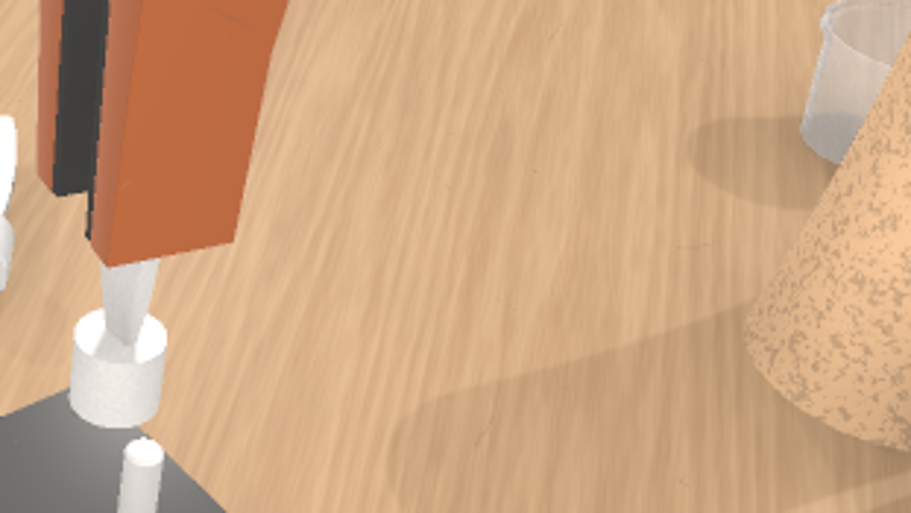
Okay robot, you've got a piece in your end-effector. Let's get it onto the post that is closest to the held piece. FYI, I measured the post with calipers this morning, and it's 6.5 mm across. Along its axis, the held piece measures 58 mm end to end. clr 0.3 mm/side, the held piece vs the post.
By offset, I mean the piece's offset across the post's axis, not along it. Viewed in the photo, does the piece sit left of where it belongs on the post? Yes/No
Yes

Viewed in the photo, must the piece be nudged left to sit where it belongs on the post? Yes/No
No
